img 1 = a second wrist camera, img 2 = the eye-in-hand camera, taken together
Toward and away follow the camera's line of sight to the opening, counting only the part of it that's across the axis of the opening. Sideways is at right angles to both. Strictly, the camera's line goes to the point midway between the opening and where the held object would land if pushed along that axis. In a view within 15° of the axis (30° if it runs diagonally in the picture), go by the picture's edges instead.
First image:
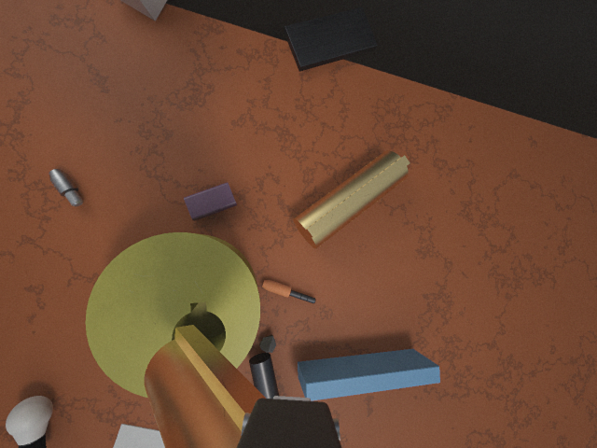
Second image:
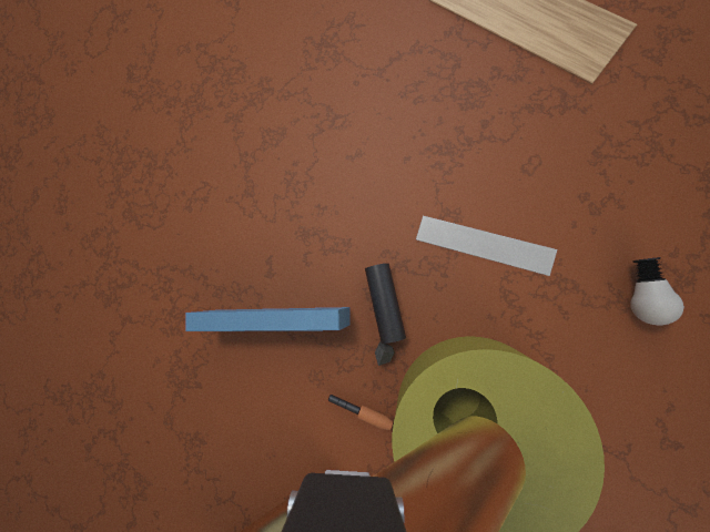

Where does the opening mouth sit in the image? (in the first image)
(199, 336)
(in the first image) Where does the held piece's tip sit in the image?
(180, 369)
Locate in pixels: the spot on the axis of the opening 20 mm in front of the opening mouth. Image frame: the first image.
(194, 346)
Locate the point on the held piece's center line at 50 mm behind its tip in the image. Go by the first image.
(211, 417)
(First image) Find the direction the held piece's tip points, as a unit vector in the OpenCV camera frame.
[-0.62, -0.02, 0.78]
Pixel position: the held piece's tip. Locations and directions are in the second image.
(482, 458)
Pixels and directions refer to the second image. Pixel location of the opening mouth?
(464, 419)
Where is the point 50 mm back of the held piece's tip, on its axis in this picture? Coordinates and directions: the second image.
(440, 502)
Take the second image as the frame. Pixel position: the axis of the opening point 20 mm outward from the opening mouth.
(469, 432)
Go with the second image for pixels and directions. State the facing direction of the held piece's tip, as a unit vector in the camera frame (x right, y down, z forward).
[0.63, 0.13, 0.77]
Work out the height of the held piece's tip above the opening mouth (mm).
51 mm
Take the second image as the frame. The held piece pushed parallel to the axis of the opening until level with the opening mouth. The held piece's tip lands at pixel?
(466, 417)
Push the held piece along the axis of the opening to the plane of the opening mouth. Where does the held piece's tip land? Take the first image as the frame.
(197, 338)
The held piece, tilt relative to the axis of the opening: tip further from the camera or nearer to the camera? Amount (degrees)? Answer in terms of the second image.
Further, 14°
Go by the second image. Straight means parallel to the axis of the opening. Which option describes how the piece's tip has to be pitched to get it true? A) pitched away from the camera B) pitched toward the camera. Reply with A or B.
B
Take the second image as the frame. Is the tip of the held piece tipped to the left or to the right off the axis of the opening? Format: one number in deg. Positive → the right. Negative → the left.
25
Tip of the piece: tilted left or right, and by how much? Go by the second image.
Right by 25°
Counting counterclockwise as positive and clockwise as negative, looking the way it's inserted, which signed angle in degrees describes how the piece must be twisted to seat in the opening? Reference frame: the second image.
6°
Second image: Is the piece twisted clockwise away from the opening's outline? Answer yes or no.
Yes
